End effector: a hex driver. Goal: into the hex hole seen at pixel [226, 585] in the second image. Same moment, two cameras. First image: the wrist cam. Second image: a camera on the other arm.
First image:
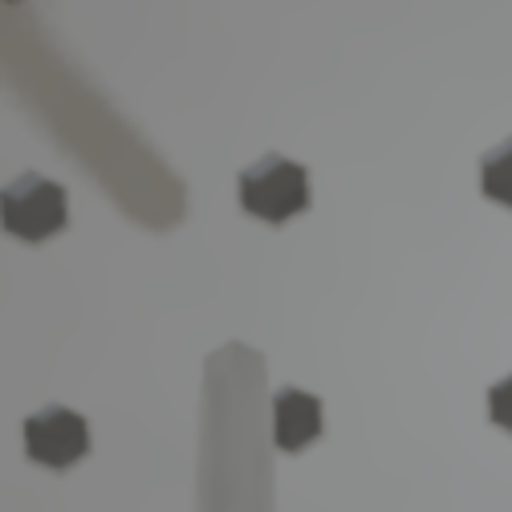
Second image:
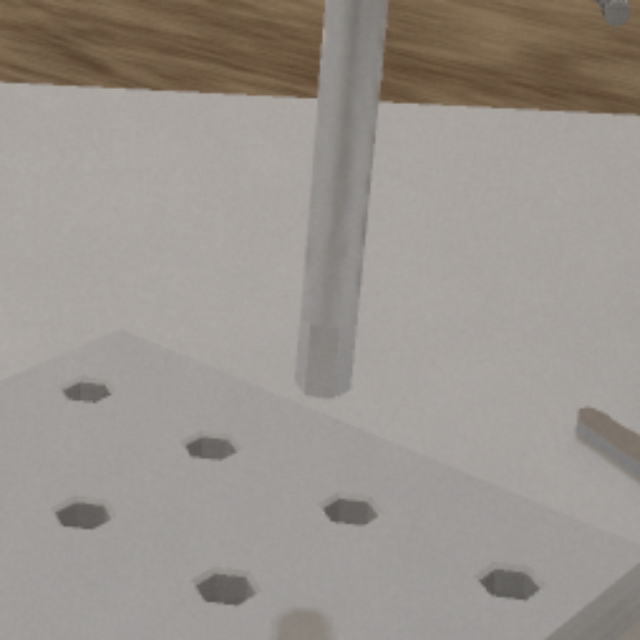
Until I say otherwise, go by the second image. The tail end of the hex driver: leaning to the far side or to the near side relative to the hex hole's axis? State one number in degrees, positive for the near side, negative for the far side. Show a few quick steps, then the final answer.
If it were straight, the hex driver would be seen about 63° from end-on
It's seen about 62° from end-on
Its tail end leans 63 - 62 = 1° to the near side, so its tip points to the far side
Final answer: 1
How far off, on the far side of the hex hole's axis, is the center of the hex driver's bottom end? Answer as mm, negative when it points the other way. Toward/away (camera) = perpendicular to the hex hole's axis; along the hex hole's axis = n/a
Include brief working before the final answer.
The second image: tip at [322, 388], hex hole at [226, 585]
The first image: tip at [235, 371], hex hole at [274, 190]
Let g be the gap along the axis, d the offset away from the second image's camera, and s the offset to the right in the second image
s ≈ 10.8 mm
In the second image it looks 24.2 mm out along the axis: 0.83 g + 0.55 d - 0.02 s = 24.2
In the first image it looks 16.4 mm out along the axis: 0.27 g + 0.81 d + 0.52 s = 16.4
Solving: g = 26.4 mm, d = 4.5 mm
Final answer: 4.5
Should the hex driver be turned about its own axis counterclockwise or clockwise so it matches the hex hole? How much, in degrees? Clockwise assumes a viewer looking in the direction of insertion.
1 degree counterclockwise
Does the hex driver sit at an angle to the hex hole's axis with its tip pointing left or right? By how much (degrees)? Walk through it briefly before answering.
Tip at [322, 388]
30 mm back along its center line: [342, 158]
If it were straight, that would be at [336, 156]
The difference has a component of 6.6 px right
At about 8.69 px/mm, that's 6.6 / 8.69 = 0.8 mm
Its tail end leans asin(0.8 / 30) = 2° that way, so its tip points left
Final answer: 2 degrees left
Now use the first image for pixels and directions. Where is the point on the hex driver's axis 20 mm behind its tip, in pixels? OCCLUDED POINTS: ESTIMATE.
[235, 448]
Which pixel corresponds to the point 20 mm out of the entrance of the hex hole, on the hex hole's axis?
[283, 245]
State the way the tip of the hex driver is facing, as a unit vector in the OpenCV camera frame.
[0.02, -0.44, 0.90]
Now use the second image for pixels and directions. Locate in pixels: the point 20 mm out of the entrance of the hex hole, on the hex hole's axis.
[231, 446]
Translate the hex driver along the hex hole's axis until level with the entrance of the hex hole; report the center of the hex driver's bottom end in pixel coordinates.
[311, 569]
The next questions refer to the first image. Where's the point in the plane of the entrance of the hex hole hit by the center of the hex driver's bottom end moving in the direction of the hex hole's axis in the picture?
[228, 288]
